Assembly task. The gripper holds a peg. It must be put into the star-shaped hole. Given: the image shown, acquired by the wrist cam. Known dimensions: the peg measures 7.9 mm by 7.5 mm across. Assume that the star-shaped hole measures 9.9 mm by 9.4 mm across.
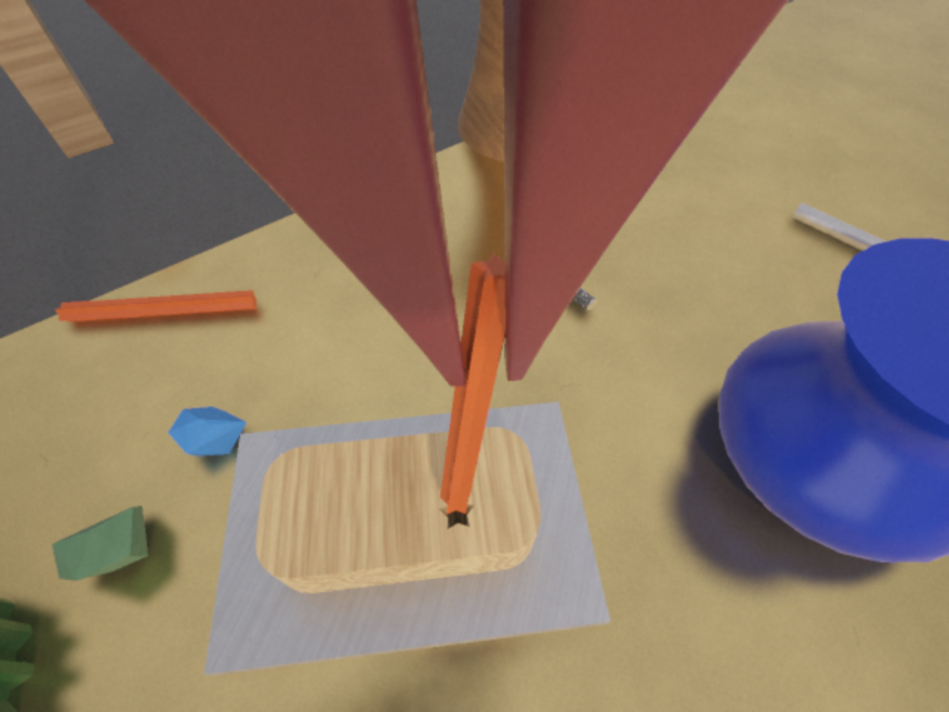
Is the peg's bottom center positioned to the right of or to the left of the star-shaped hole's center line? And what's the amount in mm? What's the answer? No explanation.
0 mm
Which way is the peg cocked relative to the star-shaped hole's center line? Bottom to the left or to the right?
left
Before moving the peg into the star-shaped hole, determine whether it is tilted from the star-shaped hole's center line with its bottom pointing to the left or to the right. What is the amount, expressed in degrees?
7° left
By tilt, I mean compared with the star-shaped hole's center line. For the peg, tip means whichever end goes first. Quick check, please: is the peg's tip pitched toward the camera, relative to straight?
Yes
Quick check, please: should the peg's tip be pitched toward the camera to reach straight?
No
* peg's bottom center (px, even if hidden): (455, 502)
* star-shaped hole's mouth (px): (457, 512)
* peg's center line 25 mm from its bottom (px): (464, 448)
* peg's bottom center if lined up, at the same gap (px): (456, 503)
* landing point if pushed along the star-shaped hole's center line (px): (455, 512)
